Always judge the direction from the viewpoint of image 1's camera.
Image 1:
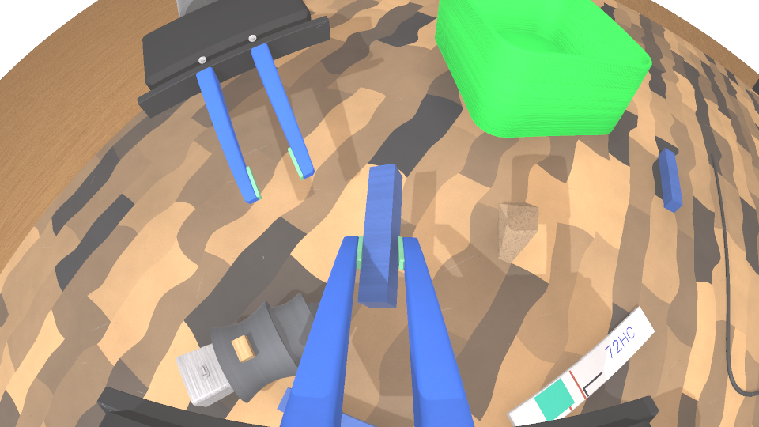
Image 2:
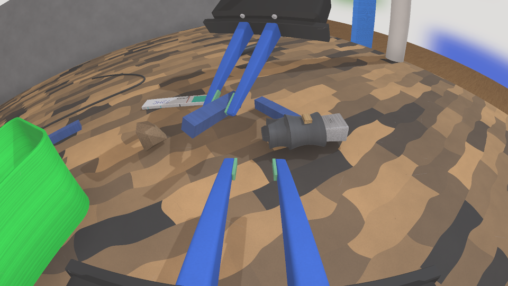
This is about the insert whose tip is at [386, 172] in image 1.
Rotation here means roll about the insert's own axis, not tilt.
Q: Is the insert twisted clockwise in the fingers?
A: no
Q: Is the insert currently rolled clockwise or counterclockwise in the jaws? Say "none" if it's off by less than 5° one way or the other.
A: counterclockwise
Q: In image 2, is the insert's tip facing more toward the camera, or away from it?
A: toward
